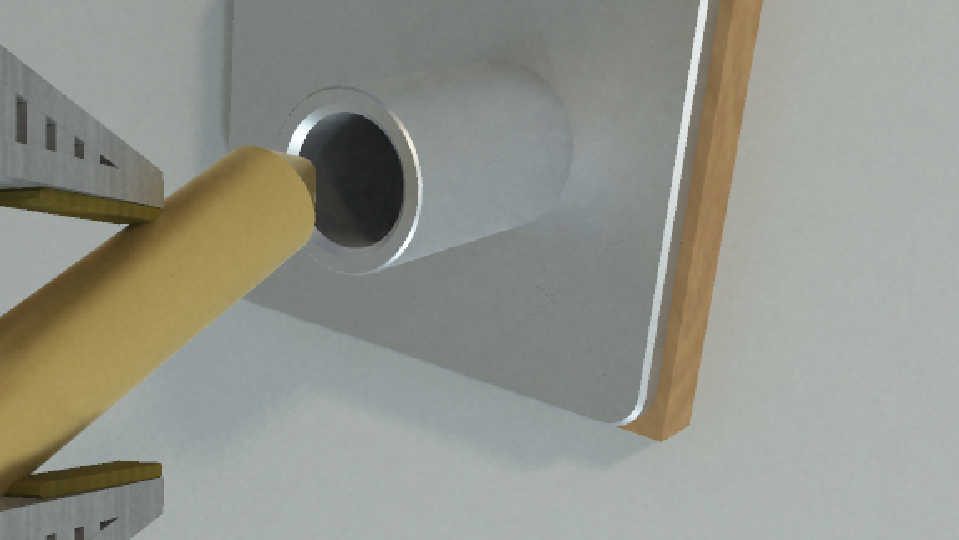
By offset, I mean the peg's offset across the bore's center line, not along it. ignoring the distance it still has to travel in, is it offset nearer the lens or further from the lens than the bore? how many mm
nearer the lens, 4 mm

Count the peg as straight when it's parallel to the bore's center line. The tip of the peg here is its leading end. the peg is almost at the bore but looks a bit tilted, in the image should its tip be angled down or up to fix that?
its tip should be angled down.

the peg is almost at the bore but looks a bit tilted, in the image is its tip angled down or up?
its tip is angled up.

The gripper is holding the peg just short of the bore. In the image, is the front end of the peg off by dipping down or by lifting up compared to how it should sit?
up

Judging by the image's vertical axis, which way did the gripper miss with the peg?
Up

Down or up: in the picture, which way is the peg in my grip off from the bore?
up
